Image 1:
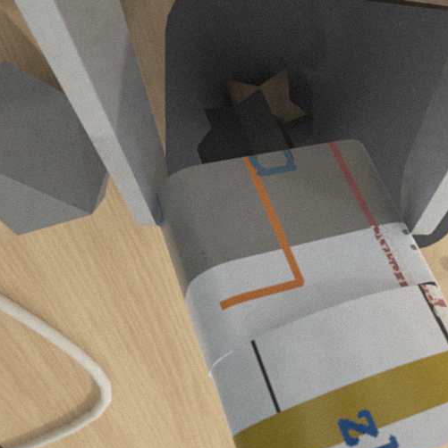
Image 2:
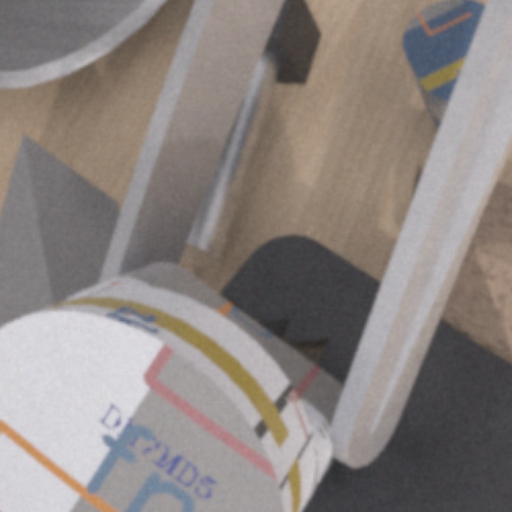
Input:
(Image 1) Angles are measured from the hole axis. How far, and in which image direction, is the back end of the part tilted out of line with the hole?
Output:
24.2° to the right
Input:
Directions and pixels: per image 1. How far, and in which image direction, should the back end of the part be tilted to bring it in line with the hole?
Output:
24.2° to the left
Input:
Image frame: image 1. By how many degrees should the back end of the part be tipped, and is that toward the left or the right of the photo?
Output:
24.2°, toward the left.
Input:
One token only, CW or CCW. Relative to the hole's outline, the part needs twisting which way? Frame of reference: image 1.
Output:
CCW
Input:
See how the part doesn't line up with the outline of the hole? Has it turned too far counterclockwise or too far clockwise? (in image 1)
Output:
clockwise
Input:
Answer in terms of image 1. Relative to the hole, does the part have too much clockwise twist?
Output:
Yes.
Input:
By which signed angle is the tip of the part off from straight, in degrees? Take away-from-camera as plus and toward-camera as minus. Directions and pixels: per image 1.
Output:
-22.8°
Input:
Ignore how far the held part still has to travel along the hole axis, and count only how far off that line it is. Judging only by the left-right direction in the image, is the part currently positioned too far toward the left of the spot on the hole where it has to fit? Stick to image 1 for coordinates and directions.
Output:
Yes
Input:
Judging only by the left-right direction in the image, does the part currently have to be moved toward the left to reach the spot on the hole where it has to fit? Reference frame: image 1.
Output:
No
